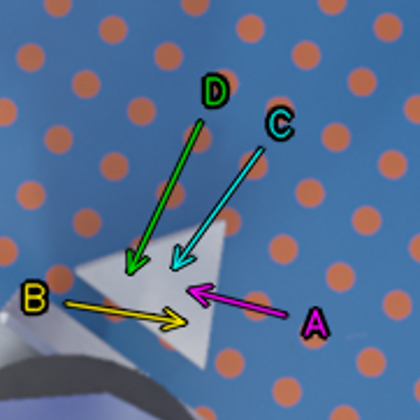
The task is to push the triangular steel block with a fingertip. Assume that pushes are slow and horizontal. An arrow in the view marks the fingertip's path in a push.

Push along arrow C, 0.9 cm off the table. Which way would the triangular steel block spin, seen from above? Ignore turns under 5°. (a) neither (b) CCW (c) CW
c
